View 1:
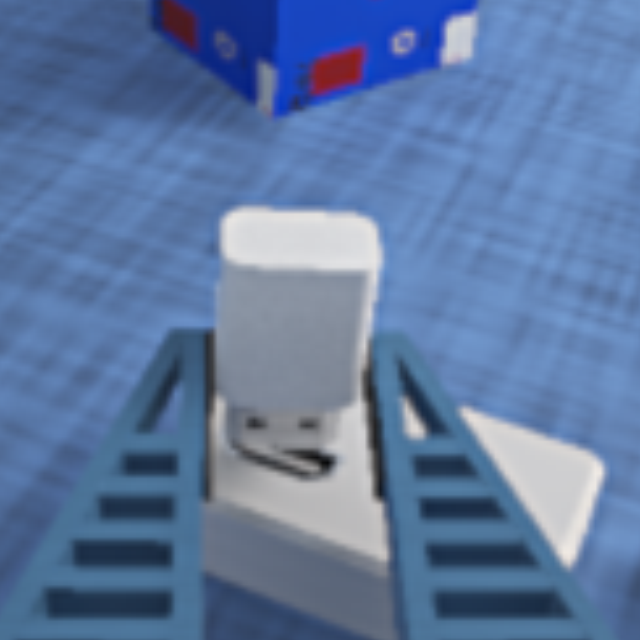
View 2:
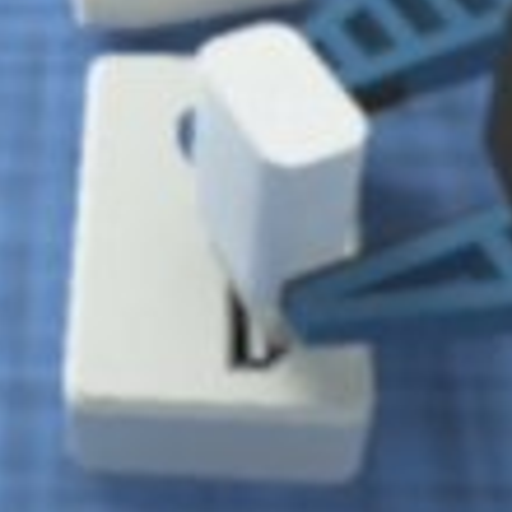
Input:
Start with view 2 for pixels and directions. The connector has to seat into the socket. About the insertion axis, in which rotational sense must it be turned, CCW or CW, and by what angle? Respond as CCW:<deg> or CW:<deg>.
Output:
CW:26.8
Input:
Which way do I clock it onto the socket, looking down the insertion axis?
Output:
Clockwise
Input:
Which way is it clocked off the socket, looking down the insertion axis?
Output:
Counterclockwise
